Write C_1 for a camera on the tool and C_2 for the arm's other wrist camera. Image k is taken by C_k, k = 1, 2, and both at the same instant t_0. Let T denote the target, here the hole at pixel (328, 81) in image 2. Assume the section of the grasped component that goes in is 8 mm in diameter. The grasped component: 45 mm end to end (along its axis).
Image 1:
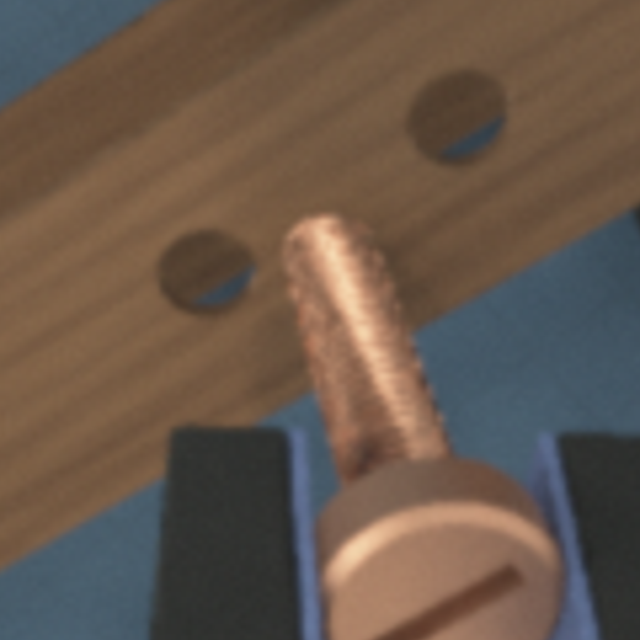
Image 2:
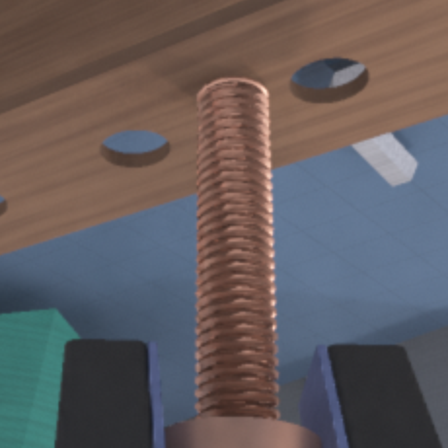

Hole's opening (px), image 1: [207, 273]
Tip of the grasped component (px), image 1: [328, 252]
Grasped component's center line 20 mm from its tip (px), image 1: [370, 384]
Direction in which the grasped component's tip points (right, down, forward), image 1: [-0.06, -0.46, 0.89]
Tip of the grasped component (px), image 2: [232, 95]
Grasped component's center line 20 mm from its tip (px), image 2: [235, 257]
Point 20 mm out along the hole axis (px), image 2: [351, 245]
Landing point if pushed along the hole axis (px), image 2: [232, 92]
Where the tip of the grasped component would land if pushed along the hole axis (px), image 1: [328, 250]
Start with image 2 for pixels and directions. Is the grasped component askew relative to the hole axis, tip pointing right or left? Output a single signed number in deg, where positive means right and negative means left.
+3.1
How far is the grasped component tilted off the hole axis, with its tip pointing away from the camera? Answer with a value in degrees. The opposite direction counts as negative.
+0.8
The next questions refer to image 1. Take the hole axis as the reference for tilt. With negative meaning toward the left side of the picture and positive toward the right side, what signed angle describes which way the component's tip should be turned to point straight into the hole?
+3.2°
